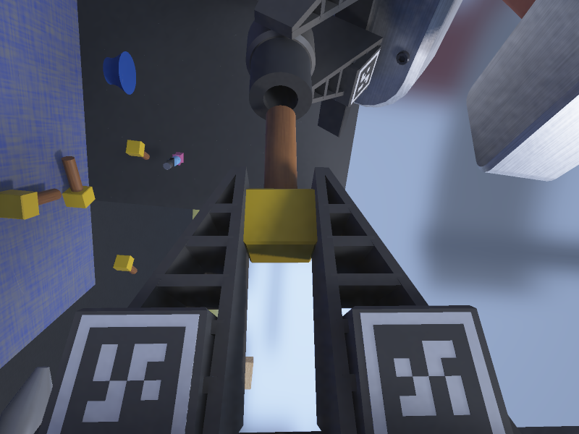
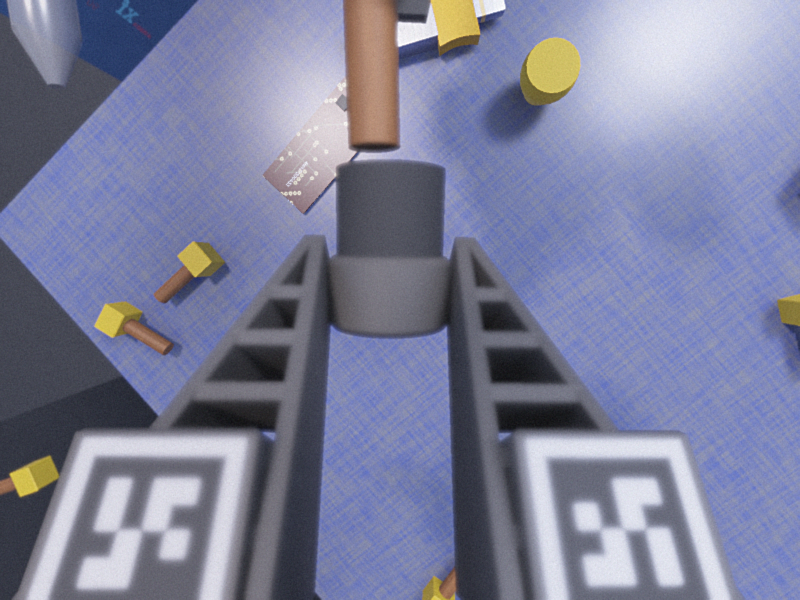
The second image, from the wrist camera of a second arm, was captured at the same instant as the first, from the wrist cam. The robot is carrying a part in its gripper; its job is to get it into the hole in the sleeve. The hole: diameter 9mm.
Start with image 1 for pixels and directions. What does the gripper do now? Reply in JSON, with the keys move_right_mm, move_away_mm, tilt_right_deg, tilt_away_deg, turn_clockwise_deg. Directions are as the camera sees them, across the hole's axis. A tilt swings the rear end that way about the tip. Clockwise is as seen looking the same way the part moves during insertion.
{"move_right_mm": 0.0, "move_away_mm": -2.5, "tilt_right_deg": 0, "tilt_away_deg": -2, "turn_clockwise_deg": 0}
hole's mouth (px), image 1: [280, 100]
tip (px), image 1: [280, 116]
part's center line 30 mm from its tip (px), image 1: [280, 221]
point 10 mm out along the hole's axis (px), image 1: [280, 129]
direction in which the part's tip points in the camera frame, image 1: [-0.01, -0.91, 0.41]
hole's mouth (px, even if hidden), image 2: [390, 169]
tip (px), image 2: [374, 147]
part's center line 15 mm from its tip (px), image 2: [371, 39]
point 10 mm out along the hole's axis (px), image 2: [391, 99]
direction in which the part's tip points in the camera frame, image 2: [0.02, 0.99, 0.15]
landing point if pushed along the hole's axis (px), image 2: [374, 169]
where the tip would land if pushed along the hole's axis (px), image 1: [280, 107]
